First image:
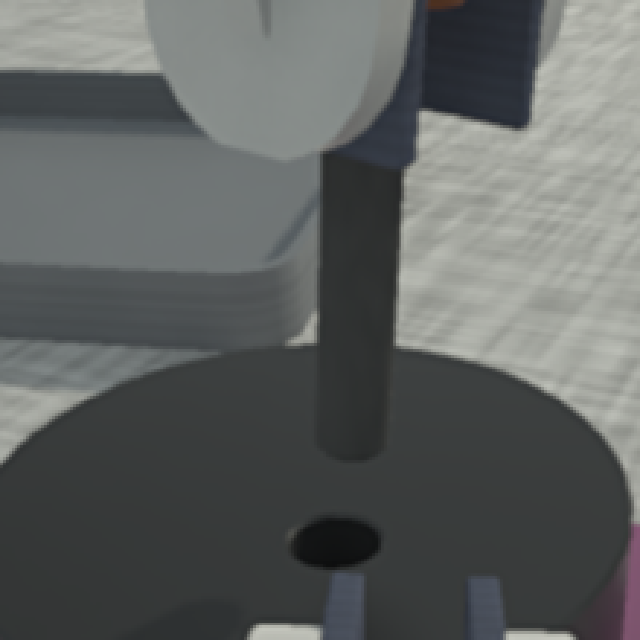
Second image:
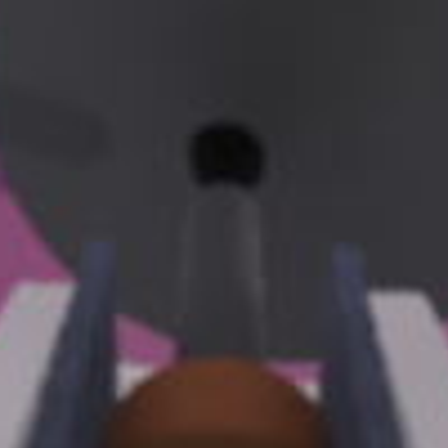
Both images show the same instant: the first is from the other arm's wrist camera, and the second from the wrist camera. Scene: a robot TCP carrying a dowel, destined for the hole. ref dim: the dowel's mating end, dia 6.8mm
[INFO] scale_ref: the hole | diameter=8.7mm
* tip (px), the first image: (351, 446)
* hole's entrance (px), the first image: (335, 539)
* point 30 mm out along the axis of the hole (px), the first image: (315, 241)
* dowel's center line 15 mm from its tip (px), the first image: (357, 290)
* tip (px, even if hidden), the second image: (223, 213)
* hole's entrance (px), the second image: (224, 161)
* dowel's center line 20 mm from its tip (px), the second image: (220, 312)
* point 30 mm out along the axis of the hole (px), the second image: (191, 277)
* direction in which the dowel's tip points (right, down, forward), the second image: [0.01, -0.33, 0.94]
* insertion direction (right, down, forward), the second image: [0.09, -0.28, 0.96]
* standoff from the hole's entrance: 10.5 mm
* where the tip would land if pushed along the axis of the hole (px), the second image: (231, 178)
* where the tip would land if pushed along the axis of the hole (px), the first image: (356, 541)
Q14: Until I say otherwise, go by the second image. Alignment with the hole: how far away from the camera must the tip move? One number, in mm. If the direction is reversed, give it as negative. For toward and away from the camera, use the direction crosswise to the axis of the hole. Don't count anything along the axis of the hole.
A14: -1.6
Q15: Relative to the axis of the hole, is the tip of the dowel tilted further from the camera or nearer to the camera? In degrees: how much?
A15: 2° nearer
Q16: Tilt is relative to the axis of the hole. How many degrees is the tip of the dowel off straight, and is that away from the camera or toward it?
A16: 2°, toward the camera
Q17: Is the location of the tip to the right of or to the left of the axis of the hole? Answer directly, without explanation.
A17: right
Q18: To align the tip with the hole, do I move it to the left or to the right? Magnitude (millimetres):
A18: 1.3 mm left
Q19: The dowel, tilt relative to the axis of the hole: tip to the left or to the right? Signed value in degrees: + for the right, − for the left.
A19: -5
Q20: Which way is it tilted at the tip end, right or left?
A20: left
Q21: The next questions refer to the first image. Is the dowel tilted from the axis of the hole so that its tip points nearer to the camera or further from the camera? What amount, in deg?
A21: 2° nearer
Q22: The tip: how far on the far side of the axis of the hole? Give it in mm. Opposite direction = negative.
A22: -0.5
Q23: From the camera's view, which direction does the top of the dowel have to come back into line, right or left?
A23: Left
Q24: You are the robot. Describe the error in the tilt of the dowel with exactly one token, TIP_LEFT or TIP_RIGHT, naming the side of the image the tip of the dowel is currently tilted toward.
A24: TIP_LEFT
